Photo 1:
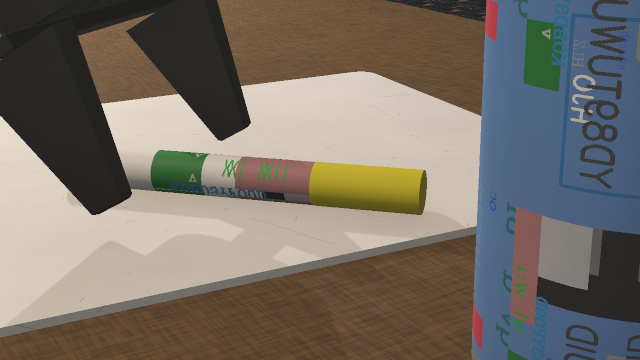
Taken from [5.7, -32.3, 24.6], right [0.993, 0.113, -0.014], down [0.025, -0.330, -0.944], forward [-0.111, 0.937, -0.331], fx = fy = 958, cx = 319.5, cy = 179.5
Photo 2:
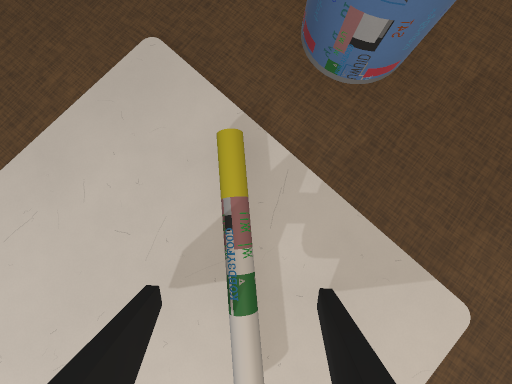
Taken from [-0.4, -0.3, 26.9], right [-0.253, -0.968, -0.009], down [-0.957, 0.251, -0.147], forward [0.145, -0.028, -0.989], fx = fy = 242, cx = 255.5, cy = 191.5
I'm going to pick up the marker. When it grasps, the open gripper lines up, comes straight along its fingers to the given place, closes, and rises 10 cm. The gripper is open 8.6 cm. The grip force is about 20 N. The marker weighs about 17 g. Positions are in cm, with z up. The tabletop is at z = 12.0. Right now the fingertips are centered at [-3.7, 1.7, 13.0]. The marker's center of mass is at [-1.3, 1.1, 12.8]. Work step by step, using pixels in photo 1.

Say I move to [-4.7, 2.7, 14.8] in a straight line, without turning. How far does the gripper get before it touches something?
Path of the gripper's tip: [181, 166] to [158, 113]
Height above the table: 1.0 cm to 2.8 cm
Nothing is in the way.
Answer: All the way
